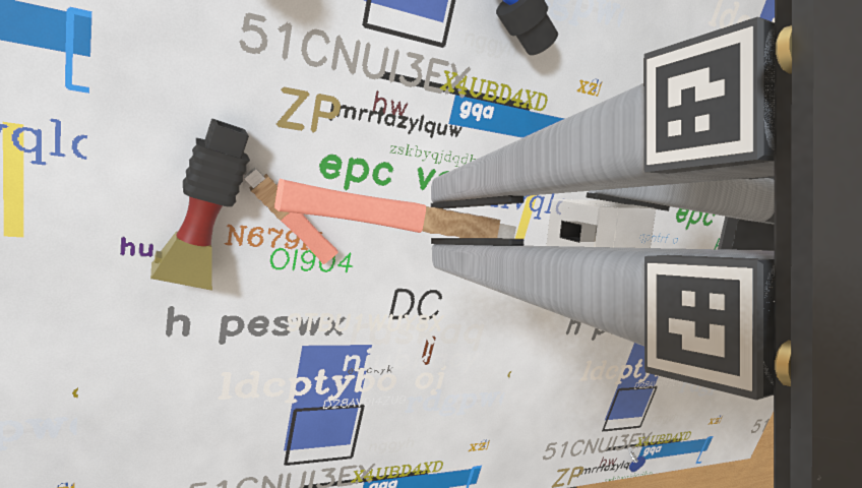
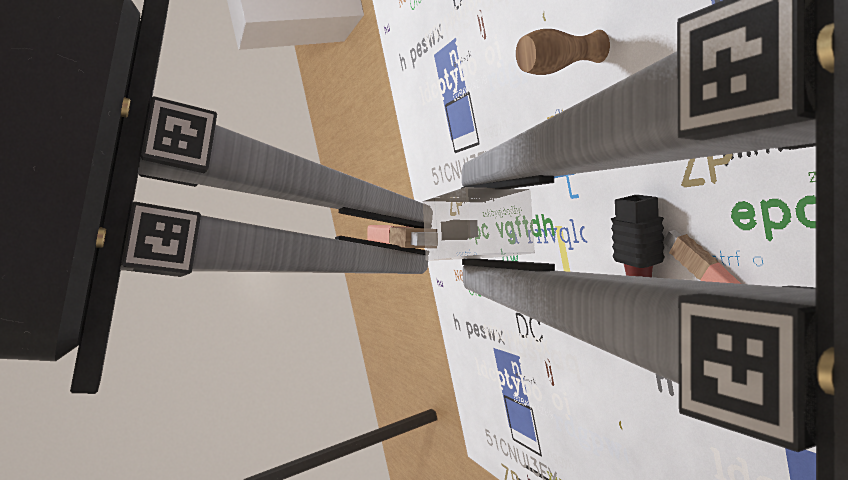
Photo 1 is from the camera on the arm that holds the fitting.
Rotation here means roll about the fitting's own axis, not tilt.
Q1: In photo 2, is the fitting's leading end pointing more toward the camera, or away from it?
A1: Toward
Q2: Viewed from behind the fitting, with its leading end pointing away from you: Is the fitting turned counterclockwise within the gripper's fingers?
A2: No
